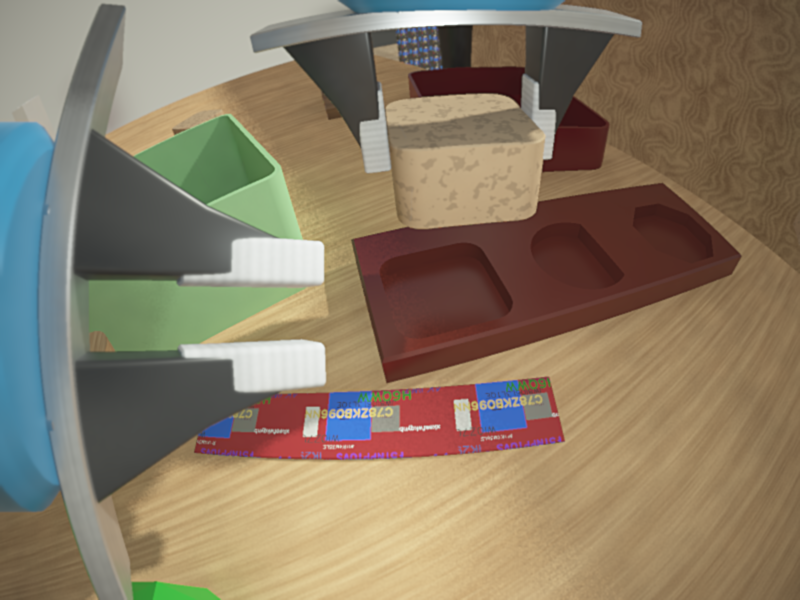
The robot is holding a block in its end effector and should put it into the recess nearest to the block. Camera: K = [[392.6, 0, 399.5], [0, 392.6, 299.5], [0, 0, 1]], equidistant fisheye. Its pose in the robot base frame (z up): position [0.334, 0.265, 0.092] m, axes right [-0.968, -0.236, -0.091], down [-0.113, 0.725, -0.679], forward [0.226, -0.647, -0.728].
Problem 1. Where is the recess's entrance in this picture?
(443, 284)
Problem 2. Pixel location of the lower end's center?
(459, 187)
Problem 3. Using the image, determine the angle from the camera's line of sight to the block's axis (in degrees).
59
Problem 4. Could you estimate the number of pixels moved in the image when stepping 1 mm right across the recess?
2.3
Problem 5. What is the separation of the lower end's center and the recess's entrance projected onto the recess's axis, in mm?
42.9
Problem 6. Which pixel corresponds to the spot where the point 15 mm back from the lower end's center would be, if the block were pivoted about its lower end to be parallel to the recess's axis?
(459, 151)
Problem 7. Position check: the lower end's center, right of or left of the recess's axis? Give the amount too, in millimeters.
6.7 mm right
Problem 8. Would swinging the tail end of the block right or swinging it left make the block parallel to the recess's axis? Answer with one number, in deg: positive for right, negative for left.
0
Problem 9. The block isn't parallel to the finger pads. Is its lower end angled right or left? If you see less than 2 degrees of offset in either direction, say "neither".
neither
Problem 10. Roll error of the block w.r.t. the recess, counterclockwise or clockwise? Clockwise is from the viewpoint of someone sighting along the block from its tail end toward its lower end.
Clockwise
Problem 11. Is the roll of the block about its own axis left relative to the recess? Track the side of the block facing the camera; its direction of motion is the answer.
Yes
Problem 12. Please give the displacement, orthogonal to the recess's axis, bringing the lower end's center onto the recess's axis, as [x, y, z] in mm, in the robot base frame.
[5.4, 9.5, 0.0]
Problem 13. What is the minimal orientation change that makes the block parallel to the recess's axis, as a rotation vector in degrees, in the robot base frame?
[0, 0, 0]
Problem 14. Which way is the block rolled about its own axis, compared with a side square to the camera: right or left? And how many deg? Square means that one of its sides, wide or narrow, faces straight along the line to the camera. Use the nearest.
11 degrees right
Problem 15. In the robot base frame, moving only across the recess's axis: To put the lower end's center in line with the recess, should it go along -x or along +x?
+x
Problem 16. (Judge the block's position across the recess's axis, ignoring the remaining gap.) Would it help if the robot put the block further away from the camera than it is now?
No
